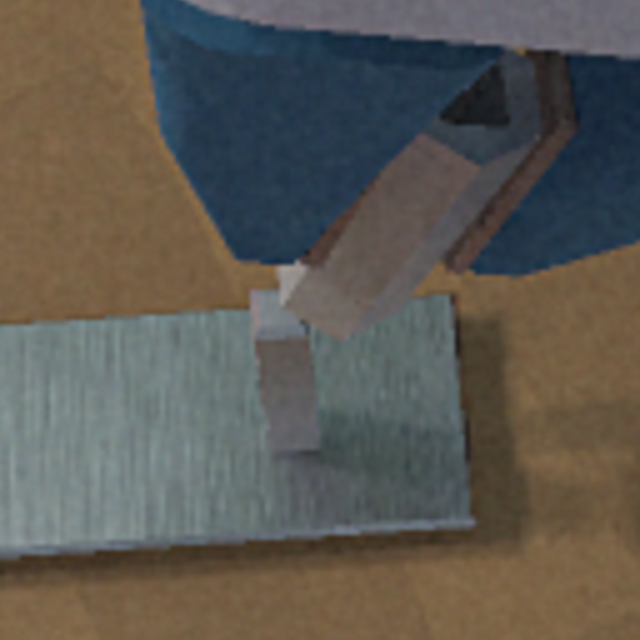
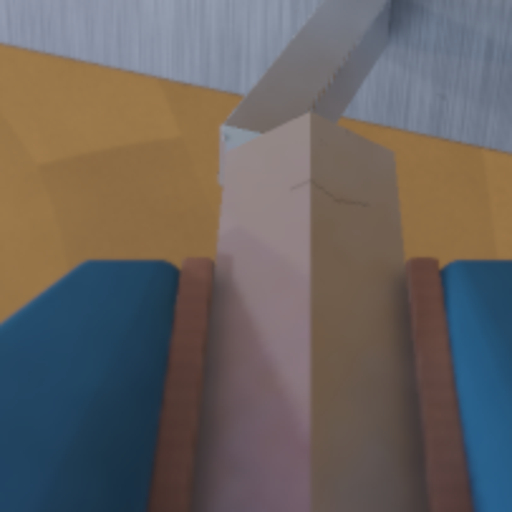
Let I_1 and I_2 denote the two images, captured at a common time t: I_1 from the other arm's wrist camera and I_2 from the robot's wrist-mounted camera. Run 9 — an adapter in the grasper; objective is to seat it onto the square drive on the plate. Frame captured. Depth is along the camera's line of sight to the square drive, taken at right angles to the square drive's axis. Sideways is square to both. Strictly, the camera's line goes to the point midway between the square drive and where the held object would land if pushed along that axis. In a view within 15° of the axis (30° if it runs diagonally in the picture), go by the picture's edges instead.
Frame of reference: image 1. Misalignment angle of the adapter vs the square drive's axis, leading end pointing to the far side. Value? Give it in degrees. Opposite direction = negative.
4.2

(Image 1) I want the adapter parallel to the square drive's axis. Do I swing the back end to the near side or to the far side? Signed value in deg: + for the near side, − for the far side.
-4.2

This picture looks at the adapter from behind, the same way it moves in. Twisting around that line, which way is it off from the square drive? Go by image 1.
Counterclockwise.

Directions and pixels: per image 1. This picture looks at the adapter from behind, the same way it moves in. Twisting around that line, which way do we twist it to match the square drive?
Clockwise.

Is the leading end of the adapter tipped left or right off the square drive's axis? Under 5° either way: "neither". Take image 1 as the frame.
left

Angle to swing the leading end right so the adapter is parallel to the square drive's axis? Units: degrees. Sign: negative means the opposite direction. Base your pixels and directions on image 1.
19.0

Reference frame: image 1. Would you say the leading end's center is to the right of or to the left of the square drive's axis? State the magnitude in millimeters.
right, 6.4 mm

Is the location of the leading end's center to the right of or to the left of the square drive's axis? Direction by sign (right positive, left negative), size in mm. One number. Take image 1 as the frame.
6.4

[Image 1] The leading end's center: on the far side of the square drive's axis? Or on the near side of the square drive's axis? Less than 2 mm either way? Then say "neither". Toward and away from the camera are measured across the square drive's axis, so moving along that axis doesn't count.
neither
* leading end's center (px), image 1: (335, 279)
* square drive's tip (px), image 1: (279, 309)
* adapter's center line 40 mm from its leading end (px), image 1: (469, 95)
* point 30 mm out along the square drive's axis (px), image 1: (262, 164)
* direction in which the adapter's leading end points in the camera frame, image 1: [-0.28, 0.34, 0.90]
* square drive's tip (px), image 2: (249, 169)
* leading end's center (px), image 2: (310, 188)
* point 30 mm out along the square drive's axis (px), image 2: (76, 407)
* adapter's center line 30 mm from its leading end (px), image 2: (310, 496)
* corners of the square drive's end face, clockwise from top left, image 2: (221, 136), (279, 149), (277, 202), (220, 188)
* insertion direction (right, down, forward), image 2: [0.32, -0.44, 0.84]
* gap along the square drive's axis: 2.9 mm
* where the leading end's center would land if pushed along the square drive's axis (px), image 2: (321, 169)
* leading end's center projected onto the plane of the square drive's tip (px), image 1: (336, 292)
